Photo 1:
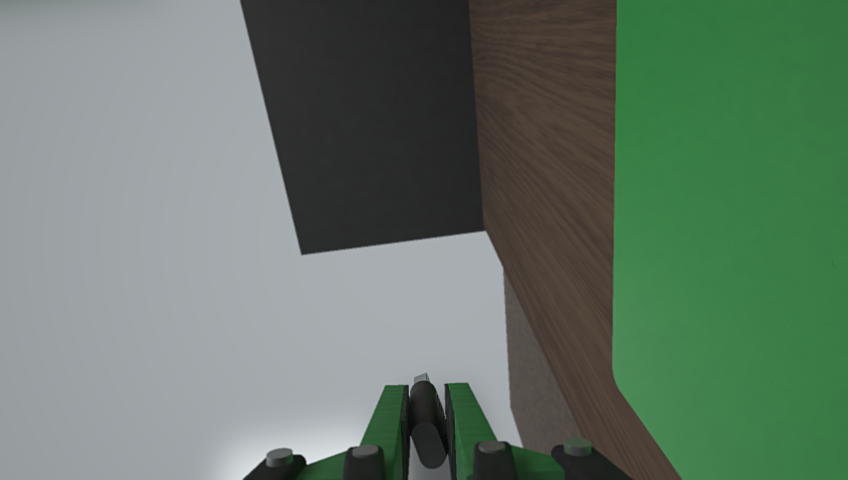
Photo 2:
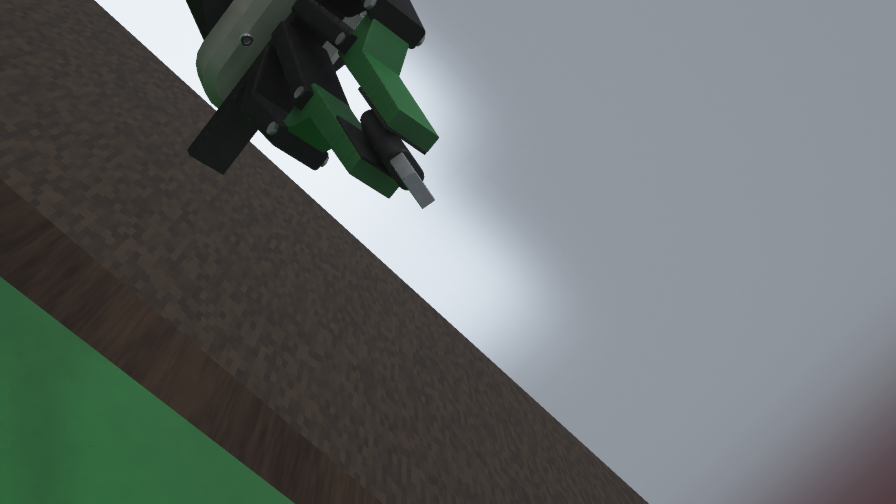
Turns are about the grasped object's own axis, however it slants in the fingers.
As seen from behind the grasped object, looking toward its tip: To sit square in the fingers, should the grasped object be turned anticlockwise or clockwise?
clockwise
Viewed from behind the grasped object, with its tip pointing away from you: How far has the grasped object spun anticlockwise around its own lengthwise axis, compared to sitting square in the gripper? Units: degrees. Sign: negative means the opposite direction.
18
